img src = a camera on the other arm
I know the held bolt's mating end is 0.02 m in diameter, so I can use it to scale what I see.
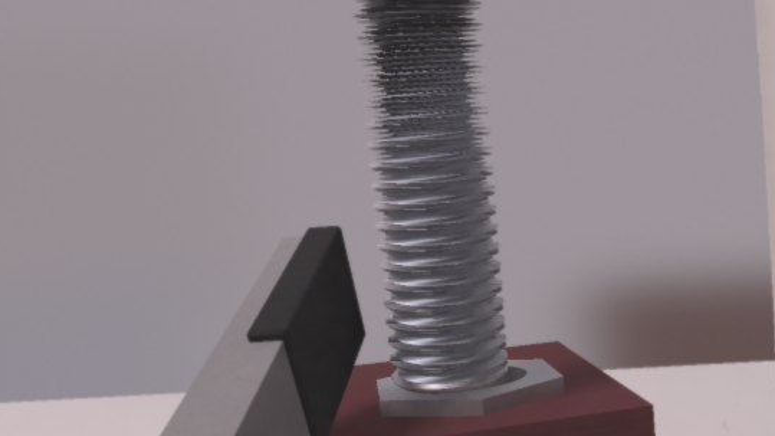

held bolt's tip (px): [451, 375]
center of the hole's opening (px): [467, 378]
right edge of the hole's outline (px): [526, 371]
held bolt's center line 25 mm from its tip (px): [438, 230]
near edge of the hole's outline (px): [469, 390]
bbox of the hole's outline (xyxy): [407, 365, 526, 392]
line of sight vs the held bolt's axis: 72°
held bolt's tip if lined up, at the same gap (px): [466, 366]
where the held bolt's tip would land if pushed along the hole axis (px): [452, 387]
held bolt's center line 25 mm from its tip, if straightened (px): [437, 228]
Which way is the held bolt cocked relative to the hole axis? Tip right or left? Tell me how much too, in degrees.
0°
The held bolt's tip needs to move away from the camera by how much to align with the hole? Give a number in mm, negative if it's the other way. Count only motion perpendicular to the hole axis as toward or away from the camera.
6.4
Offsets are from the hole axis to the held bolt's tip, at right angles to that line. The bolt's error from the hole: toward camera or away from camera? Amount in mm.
Toward camera, 6.4 mm.
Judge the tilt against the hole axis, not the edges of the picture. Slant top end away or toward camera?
away
